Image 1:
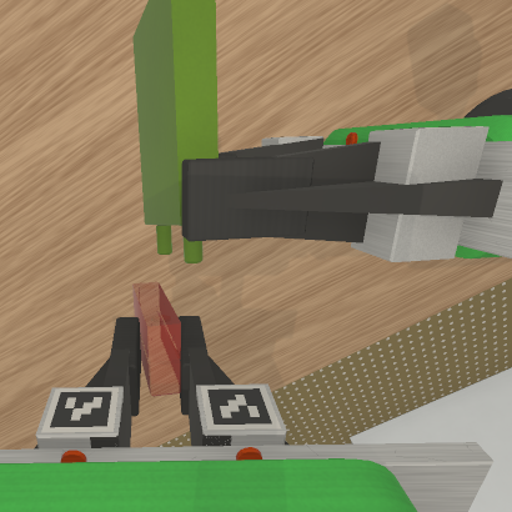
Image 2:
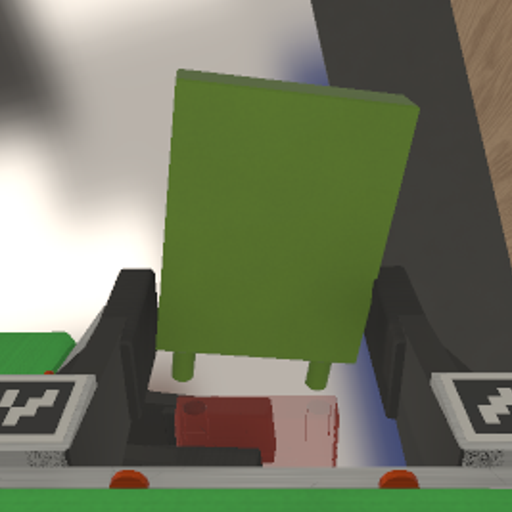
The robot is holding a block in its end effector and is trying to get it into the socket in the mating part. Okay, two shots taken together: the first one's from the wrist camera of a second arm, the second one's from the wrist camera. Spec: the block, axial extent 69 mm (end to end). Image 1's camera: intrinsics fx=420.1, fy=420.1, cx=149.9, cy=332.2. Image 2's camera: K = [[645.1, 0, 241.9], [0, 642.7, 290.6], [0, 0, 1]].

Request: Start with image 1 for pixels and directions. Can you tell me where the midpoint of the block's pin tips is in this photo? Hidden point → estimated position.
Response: (177, 258)

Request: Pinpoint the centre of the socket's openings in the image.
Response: (153, 301)

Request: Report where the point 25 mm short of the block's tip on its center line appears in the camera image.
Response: (174, 173)

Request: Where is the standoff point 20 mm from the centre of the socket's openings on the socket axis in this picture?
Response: (151, 240)

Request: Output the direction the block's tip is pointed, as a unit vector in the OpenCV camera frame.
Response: [0.06, 0.96, 0.27]

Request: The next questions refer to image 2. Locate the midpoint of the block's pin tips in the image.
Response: (249, 381)

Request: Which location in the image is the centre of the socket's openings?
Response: (256, 407)

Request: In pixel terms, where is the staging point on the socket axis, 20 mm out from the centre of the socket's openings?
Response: (255, 342)

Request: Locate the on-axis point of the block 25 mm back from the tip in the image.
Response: (264, 290)

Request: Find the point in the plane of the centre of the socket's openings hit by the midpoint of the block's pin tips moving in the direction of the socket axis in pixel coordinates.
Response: (250, 427)

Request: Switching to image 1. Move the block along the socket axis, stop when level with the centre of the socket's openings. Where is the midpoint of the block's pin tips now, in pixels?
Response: (178, 300)

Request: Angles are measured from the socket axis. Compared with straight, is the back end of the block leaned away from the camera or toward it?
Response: Away from the camera

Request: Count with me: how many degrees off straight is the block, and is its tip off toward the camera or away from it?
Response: 8.3 degrees, toward the camera.

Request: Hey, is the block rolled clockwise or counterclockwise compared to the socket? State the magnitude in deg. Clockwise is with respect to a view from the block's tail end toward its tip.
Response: Counterclockwise, 4.8 deg

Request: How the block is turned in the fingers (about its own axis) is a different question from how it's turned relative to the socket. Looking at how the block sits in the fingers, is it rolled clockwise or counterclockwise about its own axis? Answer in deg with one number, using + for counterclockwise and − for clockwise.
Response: 4.8

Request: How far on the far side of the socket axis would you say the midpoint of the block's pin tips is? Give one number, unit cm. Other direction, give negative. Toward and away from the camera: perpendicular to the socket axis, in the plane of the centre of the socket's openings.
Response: -0.02
